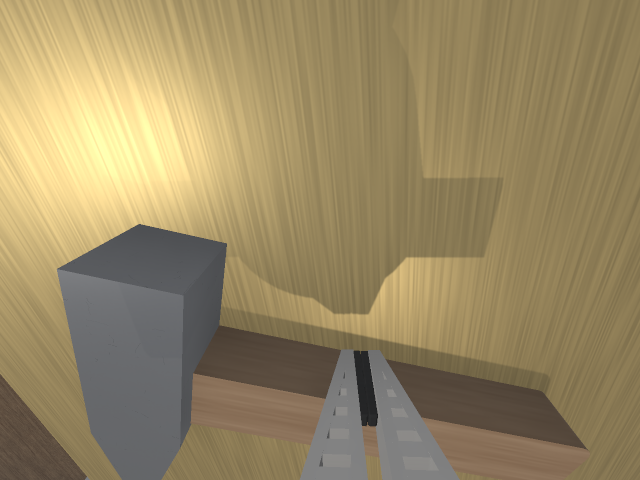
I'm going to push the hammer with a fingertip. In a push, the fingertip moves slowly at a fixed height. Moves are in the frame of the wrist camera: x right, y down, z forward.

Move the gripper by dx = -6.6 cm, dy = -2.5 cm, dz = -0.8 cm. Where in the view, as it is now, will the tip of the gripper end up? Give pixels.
[157, 288]

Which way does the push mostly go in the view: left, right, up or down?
left

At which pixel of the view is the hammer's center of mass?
[179, 368]

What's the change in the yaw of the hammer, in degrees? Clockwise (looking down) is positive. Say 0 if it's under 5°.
-24

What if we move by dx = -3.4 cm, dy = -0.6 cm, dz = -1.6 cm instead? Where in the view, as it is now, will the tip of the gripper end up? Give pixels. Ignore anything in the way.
[251, 357]

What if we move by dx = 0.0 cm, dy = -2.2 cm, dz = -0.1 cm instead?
[360, 292]

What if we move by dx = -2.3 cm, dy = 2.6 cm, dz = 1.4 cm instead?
[297, 404]
